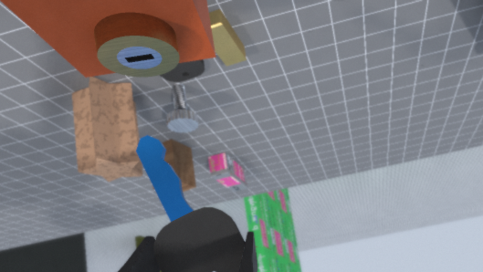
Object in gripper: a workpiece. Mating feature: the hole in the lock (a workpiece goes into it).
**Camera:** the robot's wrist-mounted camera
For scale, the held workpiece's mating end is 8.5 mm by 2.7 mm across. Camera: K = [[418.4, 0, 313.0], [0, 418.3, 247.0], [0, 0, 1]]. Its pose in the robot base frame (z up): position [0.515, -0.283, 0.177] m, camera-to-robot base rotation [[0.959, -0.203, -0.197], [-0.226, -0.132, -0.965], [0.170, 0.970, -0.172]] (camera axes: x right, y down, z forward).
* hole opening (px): (139,58)
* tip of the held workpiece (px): (145,138)
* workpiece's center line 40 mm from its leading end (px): (199,248)
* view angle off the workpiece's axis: 66°
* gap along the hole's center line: 31.1 mm
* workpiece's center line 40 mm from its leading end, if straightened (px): (163,259)
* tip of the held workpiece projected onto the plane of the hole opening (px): (131,46)
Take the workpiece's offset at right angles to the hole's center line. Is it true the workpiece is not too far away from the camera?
Yes
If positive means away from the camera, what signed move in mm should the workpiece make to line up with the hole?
+7.1 mm
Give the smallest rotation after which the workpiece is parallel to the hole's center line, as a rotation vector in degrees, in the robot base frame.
[-5, -16, -2]
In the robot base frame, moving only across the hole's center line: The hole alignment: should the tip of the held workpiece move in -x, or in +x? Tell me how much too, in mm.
-x, 1.9 mm
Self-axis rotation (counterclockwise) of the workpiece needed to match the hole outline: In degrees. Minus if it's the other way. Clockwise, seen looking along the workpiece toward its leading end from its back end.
-1
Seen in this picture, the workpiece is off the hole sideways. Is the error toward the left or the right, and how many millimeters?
Toward the left, 2.0 mm
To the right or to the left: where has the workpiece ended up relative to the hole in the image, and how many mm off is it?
To the left, 2.0 mm
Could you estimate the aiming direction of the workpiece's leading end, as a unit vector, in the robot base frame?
[-0.26, 0.19, -0.95]
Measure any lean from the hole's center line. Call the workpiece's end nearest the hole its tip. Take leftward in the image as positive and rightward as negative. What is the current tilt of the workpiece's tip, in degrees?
16°
